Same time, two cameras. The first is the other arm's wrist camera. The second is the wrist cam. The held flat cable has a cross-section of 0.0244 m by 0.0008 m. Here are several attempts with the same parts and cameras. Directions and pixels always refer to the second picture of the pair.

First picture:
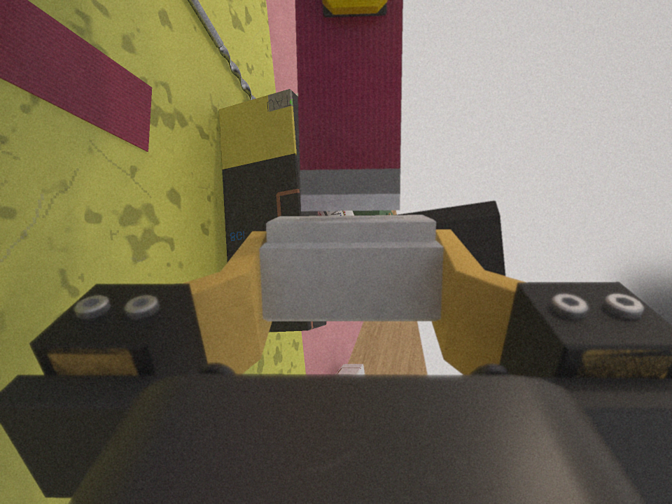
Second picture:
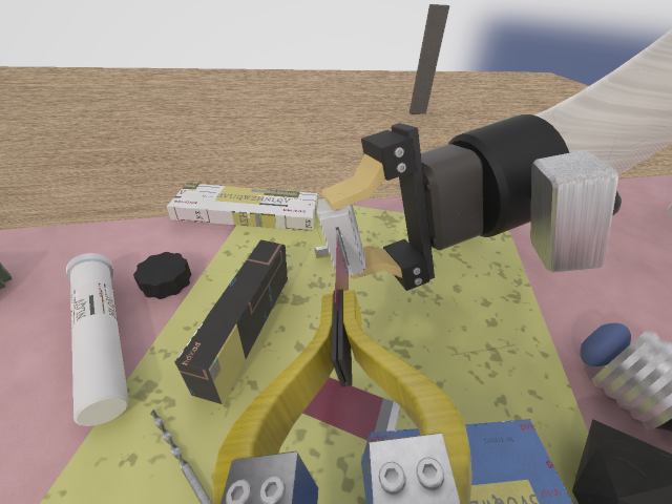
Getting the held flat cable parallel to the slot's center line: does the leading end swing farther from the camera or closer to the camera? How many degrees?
0 deg
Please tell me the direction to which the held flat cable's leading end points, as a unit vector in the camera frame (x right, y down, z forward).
[0.00, -0.51, 0.86]
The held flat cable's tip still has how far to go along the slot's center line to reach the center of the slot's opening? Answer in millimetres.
1.8 mm

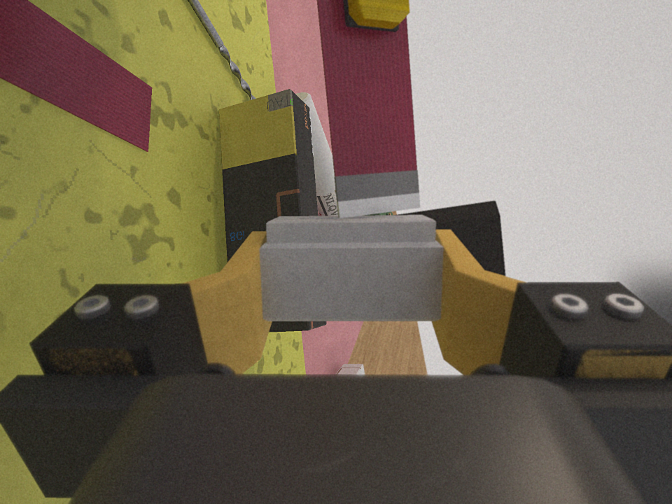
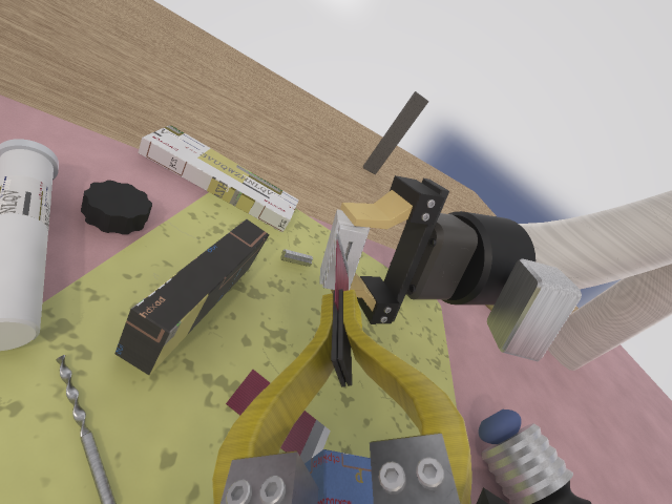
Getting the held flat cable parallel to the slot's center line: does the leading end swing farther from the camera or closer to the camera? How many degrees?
4 deg farther
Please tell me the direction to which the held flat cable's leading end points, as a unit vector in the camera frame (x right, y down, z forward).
[0.00, -0.51, 0.86]
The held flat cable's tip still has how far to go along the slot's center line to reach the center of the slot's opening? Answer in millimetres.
1.0 mm

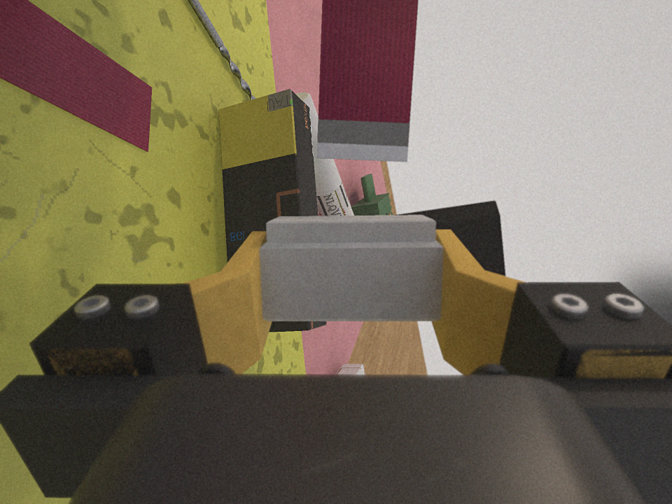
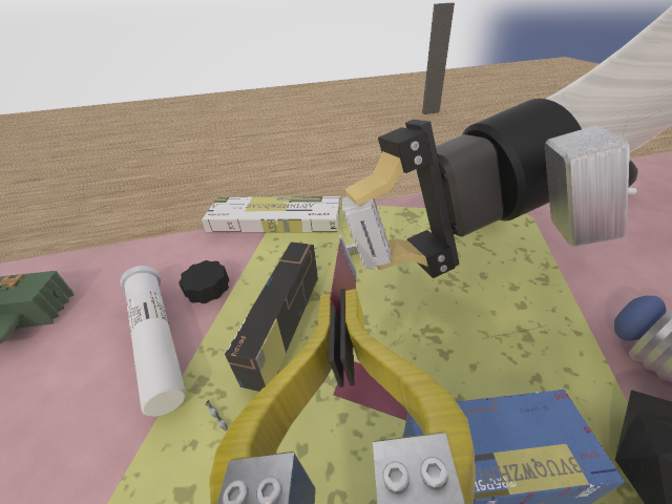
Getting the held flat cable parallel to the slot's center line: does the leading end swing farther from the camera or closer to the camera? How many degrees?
3 deg closer
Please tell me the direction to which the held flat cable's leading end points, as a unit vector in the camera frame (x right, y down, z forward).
[0.07, -0.46, 0.89]
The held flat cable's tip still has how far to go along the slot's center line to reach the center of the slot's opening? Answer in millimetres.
14.7 mm

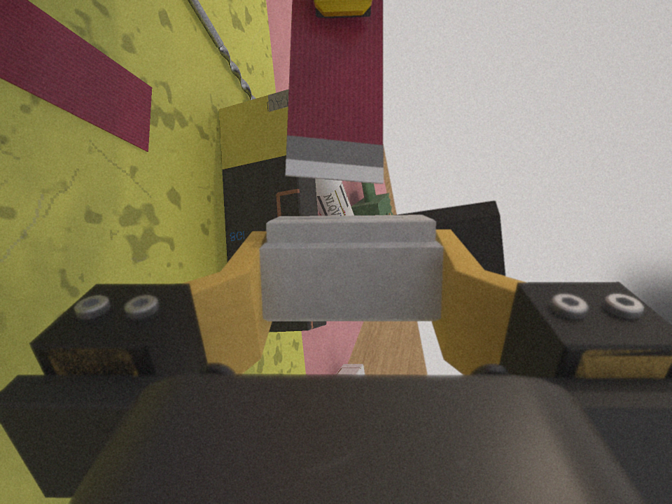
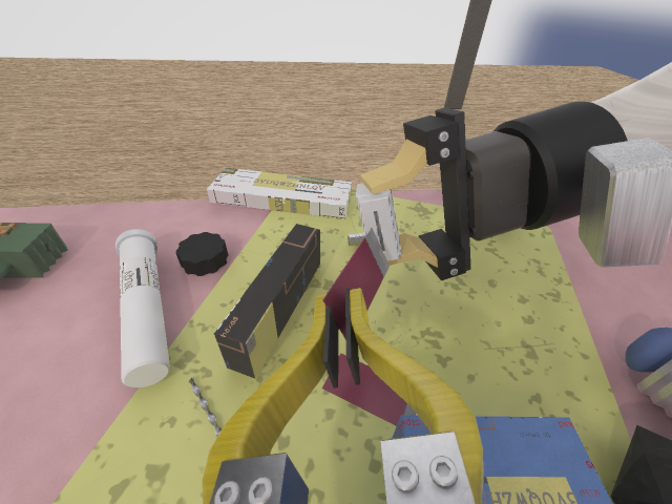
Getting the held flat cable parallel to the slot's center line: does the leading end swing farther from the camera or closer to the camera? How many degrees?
2 deg farther
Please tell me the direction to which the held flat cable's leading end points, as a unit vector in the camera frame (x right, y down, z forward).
[0.40, -0.53, 0.75]
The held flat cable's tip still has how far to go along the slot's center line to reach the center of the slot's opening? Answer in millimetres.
9.4 mm

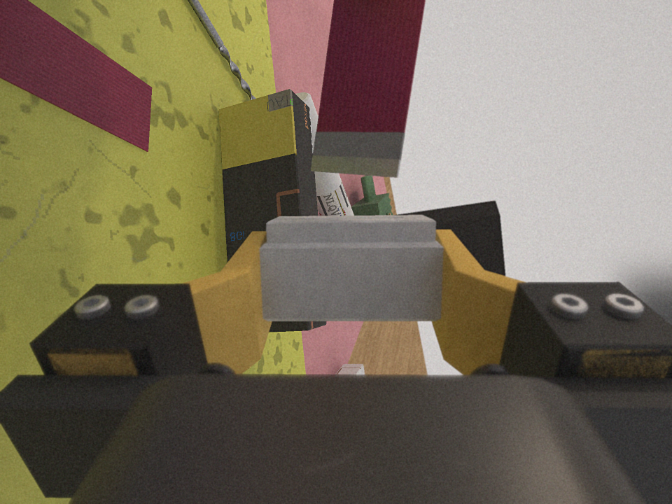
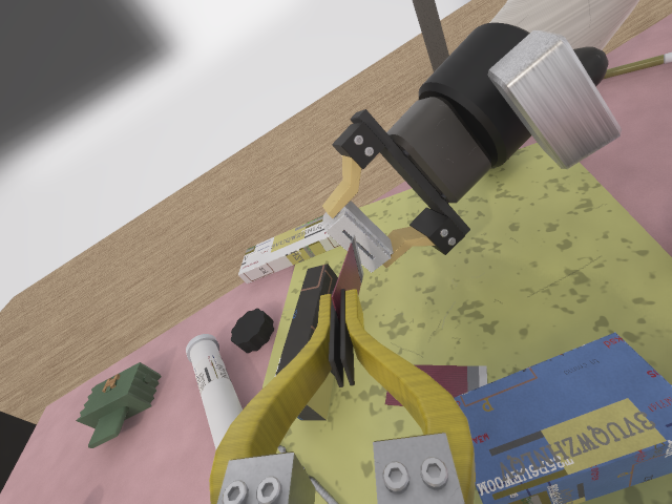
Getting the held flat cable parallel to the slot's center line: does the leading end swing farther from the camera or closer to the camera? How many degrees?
4 deg closer
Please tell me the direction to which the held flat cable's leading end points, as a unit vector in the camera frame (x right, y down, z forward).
[0.18, -0.44, 0.88]
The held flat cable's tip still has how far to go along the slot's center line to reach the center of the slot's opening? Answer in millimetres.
10.7 mm

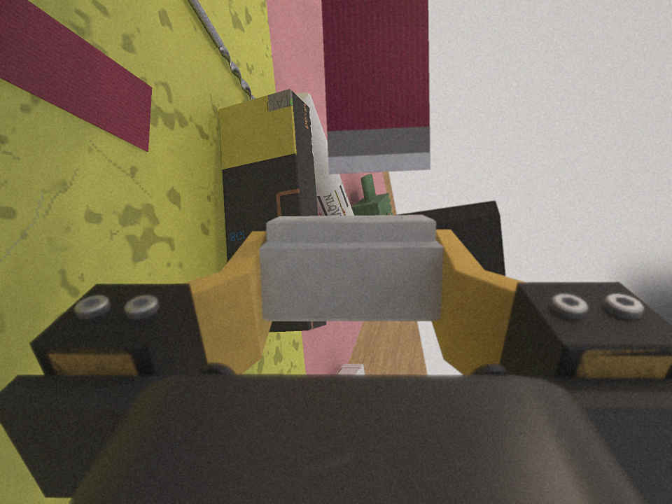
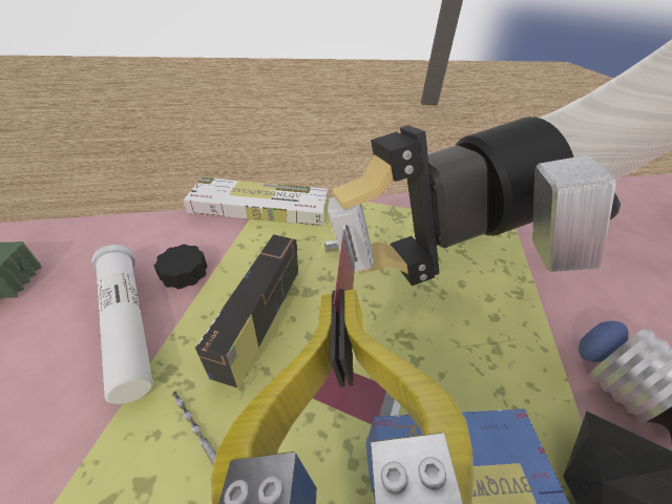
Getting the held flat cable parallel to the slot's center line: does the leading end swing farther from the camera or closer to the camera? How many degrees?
2 deg farther
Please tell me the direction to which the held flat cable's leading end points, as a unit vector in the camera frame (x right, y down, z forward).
[0.07, -0.57, 0.82]
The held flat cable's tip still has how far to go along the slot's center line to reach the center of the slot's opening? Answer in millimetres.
11.1 mm
